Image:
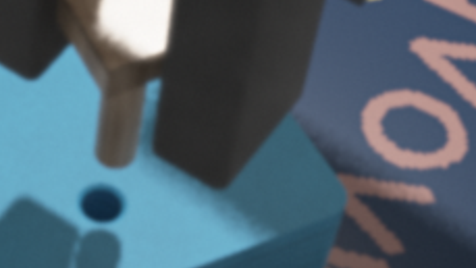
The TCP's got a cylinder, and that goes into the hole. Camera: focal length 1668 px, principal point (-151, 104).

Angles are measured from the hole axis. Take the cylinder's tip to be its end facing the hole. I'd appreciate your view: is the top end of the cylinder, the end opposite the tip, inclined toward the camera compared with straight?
Yes

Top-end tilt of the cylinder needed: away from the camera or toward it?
The top end needs tilting 6° away from the camera.

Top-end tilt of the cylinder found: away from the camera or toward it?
The top end is tilted 6° toward the camera.

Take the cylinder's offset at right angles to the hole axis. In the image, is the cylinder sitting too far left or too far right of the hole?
Right

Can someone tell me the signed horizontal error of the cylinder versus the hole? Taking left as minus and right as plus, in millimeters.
+0.8 mm

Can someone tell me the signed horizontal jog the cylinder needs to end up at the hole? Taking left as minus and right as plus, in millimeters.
-0.8 mm
